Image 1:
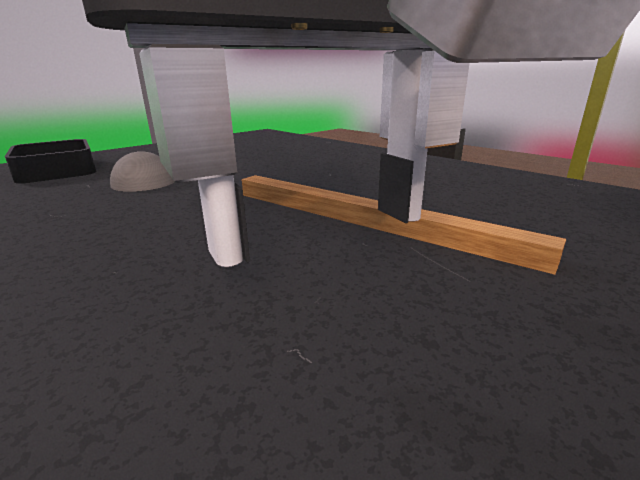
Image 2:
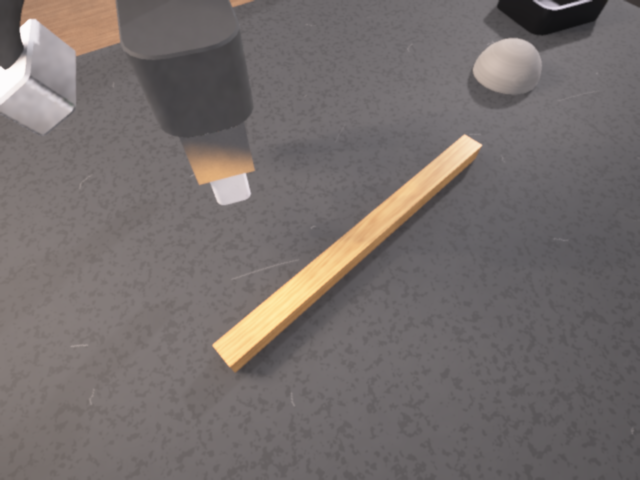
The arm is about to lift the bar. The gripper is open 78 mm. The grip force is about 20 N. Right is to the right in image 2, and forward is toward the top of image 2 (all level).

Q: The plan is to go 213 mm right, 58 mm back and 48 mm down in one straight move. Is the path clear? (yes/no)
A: no
